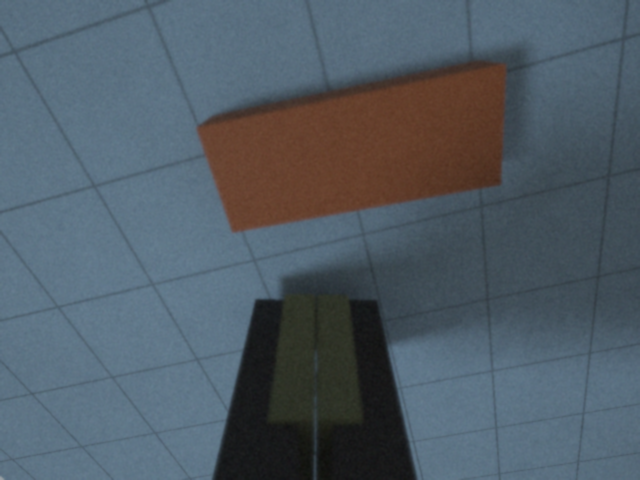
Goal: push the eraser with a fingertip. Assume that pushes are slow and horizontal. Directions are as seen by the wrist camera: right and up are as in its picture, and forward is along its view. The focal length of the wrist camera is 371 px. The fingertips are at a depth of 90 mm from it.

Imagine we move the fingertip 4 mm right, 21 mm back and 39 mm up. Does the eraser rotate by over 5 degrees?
Yes
